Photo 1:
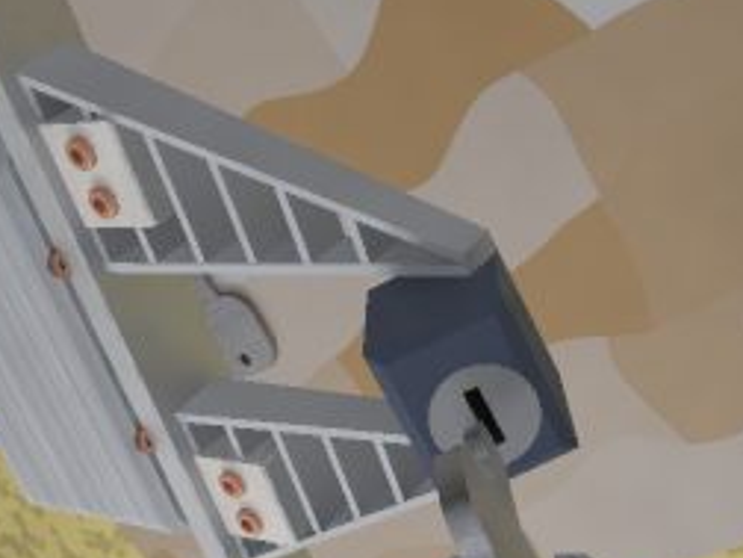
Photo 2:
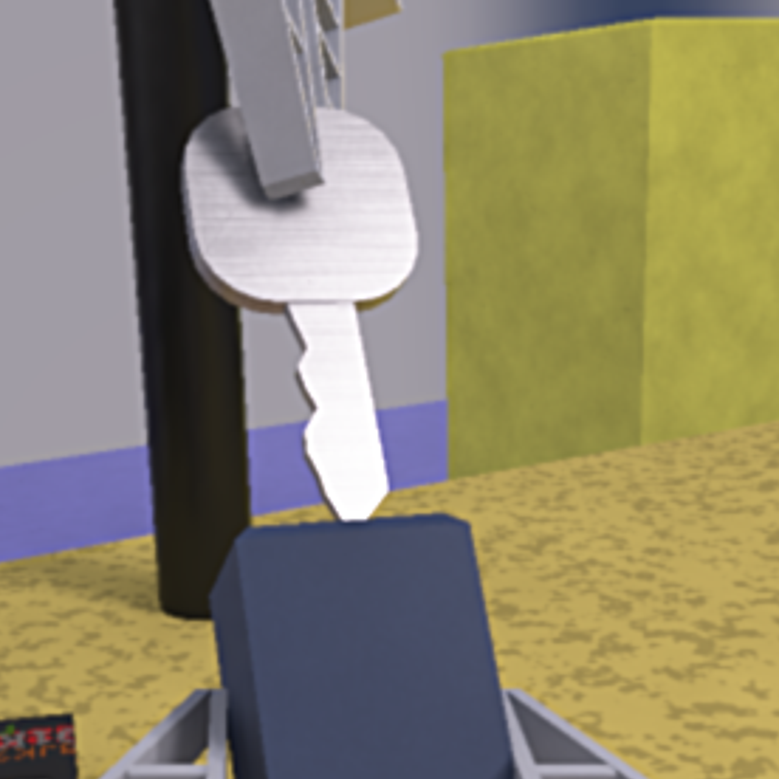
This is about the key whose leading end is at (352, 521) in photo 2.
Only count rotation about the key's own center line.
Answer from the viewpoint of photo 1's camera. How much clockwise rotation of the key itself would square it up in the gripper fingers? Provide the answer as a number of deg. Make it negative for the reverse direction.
+30.2
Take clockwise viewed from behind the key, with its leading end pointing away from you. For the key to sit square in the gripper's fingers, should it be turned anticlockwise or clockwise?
Clockwise
